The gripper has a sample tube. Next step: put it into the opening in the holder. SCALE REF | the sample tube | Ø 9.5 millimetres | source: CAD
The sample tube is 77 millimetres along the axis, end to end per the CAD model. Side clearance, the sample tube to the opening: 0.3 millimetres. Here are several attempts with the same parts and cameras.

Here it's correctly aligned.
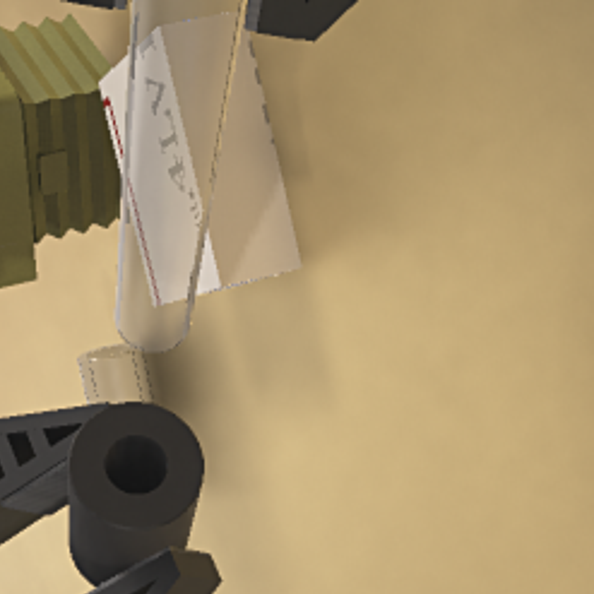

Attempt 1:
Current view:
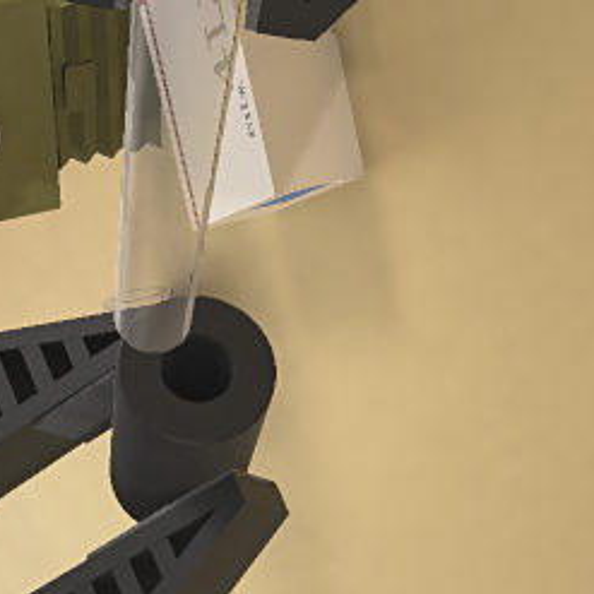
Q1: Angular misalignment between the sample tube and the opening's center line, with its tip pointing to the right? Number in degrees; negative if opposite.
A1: 0
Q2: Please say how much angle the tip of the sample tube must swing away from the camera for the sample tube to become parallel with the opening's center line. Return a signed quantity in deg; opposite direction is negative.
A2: 0
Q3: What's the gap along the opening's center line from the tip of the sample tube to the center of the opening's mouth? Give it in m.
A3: 0.014 m

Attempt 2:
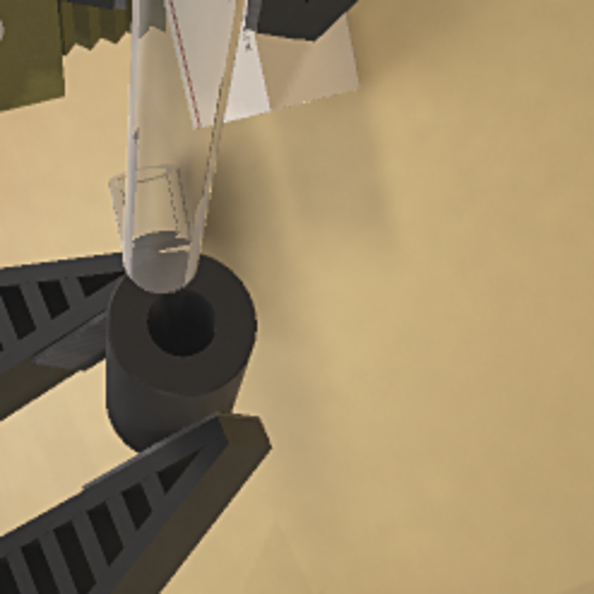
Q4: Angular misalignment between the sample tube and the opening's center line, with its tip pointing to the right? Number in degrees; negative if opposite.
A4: 0
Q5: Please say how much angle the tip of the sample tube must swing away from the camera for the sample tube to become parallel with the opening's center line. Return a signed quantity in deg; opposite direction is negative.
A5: 0
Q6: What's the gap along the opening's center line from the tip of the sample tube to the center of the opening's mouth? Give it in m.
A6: 0.026 m
